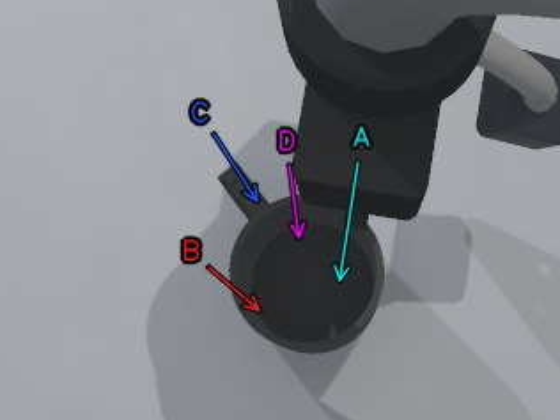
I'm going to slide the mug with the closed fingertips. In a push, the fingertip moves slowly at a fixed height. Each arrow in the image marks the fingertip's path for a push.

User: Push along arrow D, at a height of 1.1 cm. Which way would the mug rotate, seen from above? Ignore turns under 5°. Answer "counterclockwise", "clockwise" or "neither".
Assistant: neither
